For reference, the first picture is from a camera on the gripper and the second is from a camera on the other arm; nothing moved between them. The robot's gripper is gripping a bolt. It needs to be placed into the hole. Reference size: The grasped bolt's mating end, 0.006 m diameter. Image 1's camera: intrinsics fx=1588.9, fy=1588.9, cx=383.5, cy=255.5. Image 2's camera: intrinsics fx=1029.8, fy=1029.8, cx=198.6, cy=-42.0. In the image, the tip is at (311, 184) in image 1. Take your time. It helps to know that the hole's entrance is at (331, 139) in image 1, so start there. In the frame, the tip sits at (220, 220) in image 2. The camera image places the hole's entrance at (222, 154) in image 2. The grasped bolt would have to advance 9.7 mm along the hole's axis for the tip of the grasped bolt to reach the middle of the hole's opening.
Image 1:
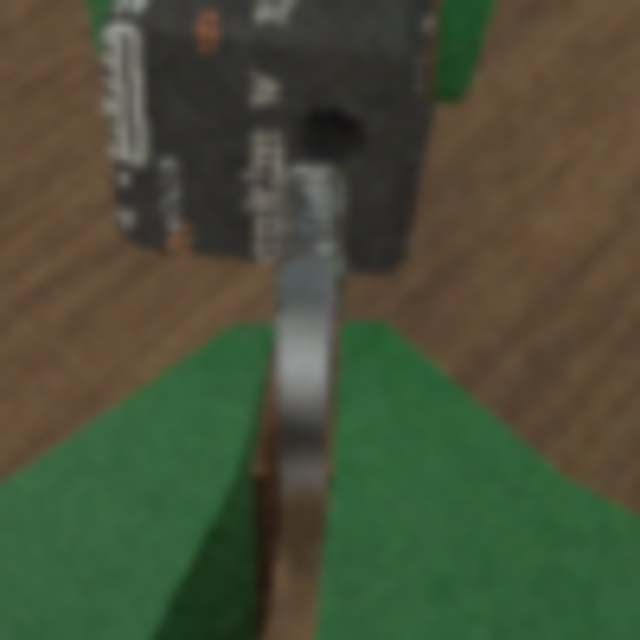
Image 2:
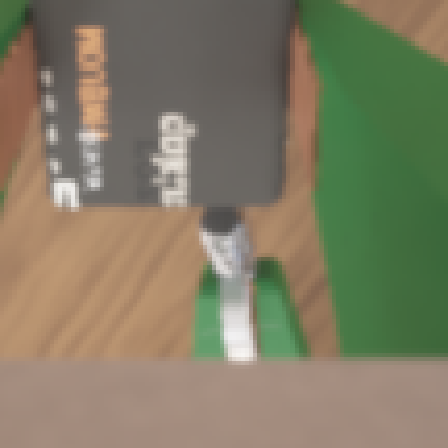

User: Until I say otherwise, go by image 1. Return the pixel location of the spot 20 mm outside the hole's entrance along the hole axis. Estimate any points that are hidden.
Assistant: (291, 276)

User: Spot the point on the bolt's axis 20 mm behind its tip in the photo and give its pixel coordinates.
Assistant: (310, 390)

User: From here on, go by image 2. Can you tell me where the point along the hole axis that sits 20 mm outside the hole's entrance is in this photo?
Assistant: (220, 265)

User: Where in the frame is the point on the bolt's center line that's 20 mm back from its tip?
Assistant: (240, 283)

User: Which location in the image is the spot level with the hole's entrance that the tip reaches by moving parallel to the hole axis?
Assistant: (221, 164)

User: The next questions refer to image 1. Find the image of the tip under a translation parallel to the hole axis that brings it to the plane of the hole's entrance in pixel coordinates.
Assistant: (329, 122)

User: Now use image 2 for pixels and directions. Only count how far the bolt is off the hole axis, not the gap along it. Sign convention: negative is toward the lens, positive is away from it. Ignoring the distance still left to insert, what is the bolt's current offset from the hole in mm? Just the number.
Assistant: -1.8

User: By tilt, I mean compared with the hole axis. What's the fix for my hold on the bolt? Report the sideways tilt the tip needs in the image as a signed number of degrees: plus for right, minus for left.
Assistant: 9°

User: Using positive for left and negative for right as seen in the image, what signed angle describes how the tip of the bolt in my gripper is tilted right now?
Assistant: 9°

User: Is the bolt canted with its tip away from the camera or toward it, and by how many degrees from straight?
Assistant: Tip toward the camera, 19°

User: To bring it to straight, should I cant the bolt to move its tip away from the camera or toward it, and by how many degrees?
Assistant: Tip away from the camera, 19°

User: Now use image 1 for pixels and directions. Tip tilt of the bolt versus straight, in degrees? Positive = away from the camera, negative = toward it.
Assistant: -16°
